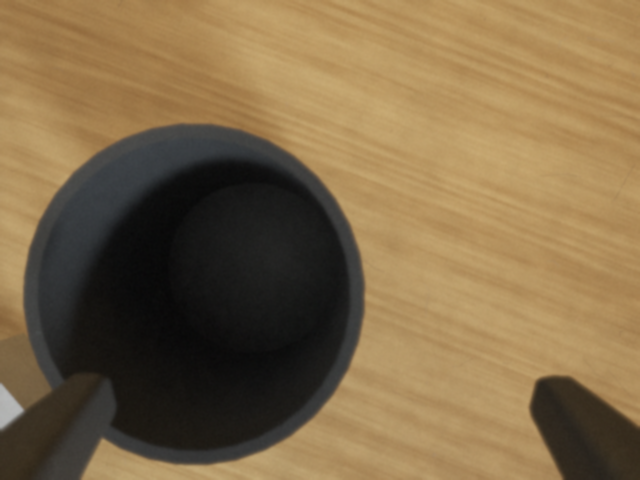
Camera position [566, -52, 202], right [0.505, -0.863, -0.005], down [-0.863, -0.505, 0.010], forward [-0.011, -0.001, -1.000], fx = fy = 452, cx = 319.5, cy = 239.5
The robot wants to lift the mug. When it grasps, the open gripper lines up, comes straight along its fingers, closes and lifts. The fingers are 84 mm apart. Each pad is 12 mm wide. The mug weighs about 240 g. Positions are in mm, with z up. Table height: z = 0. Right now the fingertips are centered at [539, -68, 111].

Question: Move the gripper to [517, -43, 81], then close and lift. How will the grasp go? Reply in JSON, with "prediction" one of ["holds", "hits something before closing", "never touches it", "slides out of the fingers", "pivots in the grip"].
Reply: {"prediction": "holds"}

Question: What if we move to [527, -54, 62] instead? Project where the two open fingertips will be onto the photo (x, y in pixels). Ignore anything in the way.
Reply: [130, 347] and [401, 347]

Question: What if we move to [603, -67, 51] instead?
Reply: [292, 162] and [544, 163]
